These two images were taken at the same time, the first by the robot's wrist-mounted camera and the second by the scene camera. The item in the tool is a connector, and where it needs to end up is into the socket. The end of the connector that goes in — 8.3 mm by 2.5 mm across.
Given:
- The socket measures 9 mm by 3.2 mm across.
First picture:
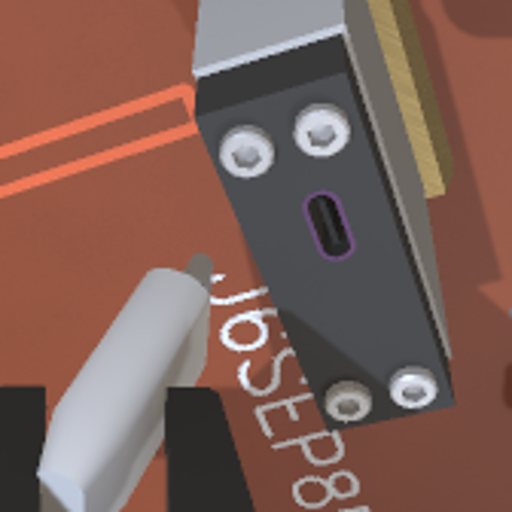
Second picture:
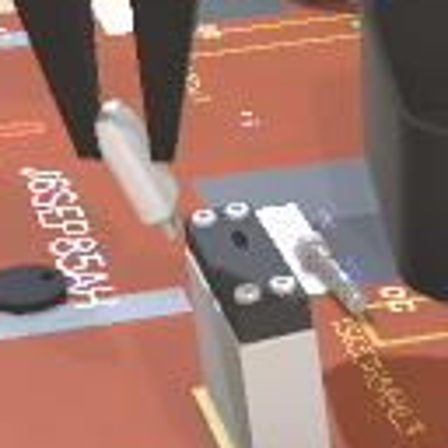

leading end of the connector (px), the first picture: x=202, y=279
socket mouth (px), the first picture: x=329, y=226
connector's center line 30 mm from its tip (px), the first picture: x=82, y=471
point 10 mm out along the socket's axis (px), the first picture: x=332, y=282
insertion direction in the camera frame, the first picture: [0.08, -0.65, 0.76]
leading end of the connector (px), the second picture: x=175, y=231
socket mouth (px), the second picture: x=240, y=239
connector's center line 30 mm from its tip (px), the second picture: x=115, y=127
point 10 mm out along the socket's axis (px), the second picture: x=234, y=201
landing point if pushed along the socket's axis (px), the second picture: x=178, y=251
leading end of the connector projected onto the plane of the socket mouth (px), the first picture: x=204, y=251

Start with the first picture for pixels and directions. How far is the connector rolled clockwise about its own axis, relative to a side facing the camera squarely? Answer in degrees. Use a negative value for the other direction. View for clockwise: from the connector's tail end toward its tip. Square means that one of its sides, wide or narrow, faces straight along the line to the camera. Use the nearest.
-20

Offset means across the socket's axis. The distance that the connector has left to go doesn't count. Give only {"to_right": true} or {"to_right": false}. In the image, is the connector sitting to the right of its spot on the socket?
{"to_right": false}

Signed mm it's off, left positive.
14.2 mm

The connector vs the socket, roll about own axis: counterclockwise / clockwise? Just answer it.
clockwise

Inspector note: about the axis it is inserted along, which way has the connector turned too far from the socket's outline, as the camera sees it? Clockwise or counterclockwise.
clockwise

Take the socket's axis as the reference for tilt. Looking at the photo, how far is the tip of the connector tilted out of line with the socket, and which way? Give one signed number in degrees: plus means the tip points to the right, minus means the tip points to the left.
20°

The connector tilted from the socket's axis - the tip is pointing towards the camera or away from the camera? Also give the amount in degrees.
towards, 2°

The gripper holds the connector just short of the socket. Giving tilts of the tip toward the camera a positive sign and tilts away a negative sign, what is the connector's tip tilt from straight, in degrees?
+2°

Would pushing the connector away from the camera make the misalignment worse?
Yes

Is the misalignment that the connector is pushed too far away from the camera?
Yes
